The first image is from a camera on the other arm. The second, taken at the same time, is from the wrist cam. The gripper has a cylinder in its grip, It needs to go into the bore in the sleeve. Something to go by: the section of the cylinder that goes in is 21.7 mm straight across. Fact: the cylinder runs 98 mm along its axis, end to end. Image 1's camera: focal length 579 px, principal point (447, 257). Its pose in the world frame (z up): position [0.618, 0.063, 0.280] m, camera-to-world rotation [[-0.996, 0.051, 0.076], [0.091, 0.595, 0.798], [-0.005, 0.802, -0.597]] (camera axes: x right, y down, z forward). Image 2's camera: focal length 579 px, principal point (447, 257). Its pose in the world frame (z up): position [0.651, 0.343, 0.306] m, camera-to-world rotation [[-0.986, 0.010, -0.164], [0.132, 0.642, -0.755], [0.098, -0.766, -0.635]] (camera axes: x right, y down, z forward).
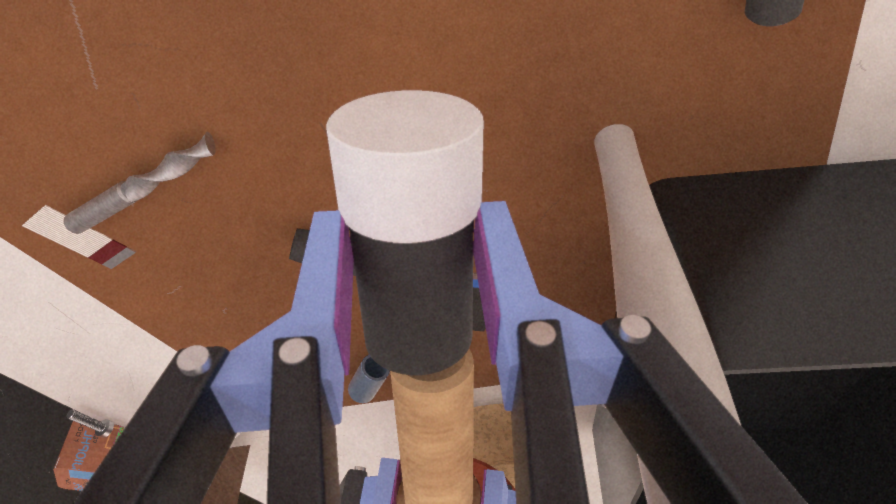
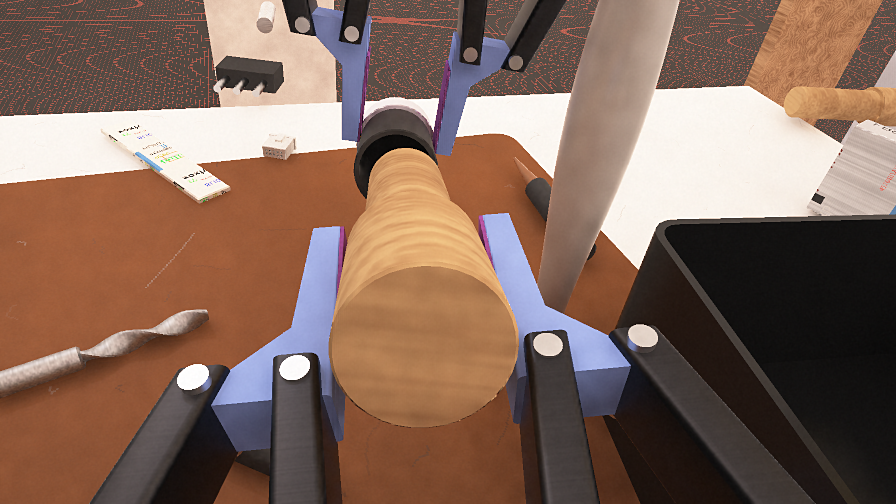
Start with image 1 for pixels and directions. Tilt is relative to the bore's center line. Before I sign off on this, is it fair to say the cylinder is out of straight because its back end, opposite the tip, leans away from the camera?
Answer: No
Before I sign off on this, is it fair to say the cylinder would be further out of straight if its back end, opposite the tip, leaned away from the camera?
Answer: No
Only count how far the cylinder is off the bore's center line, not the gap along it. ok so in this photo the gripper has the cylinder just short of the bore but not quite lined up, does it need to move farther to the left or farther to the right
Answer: farther to the left
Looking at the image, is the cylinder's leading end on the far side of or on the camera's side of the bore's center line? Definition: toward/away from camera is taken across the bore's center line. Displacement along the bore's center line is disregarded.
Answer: Far side
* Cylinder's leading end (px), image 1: (431, 355)
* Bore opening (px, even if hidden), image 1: (418, 335)
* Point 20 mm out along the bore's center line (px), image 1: (422, 389)
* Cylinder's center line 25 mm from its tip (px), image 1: (434, 420)
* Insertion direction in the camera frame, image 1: [-0.02, -0.80, -0.60]
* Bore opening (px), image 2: (396, 171)
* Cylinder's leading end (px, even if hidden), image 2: (405, 182)
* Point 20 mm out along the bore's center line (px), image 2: (396, 190)
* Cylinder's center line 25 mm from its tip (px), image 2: (408, 206)
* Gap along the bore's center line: 8.1 mm
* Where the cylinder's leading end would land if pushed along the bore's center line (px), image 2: (405, 175)
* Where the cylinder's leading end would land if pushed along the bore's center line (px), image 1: (430, 332)
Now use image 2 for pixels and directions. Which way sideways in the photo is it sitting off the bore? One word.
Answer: right
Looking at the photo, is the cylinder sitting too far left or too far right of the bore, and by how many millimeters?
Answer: Too far right, 2.7 mm
